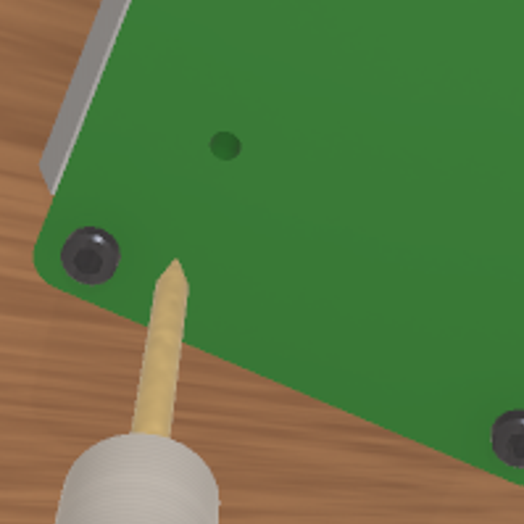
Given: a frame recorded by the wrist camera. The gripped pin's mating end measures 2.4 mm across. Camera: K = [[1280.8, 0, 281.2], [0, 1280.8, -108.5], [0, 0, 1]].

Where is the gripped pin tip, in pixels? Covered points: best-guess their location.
[176, 260]
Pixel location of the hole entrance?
[225, 145]
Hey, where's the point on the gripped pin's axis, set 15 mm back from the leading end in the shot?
[157, 385]
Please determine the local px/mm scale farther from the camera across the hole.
9.5
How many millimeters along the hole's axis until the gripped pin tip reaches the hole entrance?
22.8 mm
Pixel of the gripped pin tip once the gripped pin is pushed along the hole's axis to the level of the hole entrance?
[224, 127]
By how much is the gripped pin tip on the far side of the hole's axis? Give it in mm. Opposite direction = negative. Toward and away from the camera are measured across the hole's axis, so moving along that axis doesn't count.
-1.7
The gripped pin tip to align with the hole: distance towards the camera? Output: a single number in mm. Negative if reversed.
-1.7
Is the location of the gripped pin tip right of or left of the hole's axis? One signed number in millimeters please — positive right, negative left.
-0.6
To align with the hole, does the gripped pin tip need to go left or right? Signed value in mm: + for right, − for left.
0.6
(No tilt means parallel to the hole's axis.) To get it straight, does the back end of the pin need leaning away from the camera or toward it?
Away from the camera
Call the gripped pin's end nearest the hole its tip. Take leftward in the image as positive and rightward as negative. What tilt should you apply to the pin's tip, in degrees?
-6°
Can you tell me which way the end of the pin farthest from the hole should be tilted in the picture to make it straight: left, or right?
Left
